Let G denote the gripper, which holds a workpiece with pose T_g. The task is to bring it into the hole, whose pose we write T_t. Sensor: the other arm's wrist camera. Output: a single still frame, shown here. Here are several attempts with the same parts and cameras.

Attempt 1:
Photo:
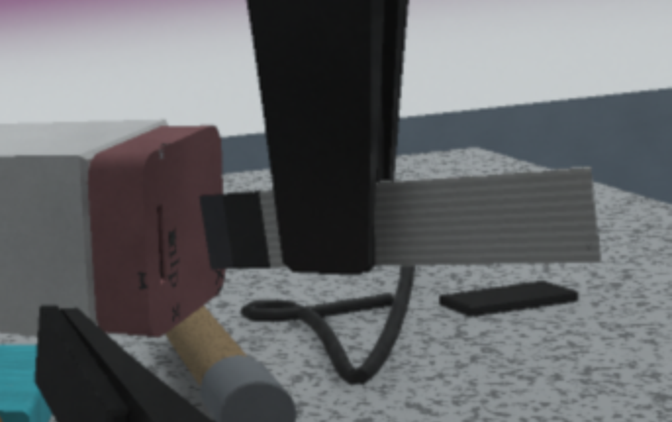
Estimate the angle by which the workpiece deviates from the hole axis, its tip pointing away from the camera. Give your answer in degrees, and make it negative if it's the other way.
12

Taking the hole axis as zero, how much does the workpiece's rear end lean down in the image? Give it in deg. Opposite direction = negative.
-4

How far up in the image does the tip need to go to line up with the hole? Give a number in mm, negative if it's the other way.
-2

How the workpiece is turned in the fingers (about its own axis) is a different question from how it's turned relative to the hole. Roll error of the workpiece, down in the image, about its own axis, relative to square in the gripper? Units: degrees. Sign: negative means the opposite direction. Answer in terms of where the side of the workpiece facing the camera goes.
-1

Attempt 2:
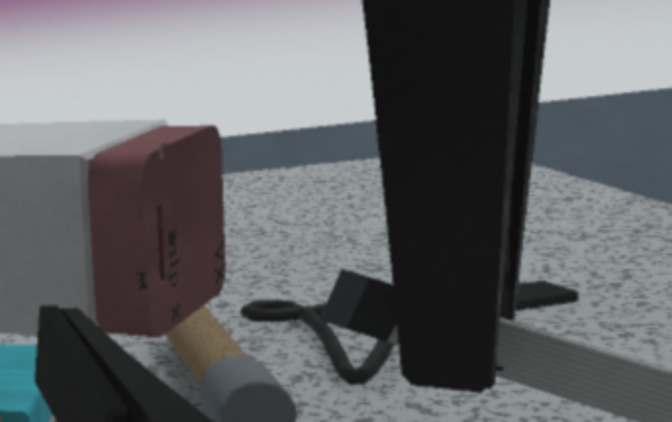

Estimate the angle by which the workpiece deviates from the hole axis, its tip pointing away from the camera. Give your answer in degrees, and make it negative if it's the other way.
-17

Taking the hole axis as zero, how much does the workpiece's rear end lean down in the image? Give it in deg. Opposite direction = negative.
15

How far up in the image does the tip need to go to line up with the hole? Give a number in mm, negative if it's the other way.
7

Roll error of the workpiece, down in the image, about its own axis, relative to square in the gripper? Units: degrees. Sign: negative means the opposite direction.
28
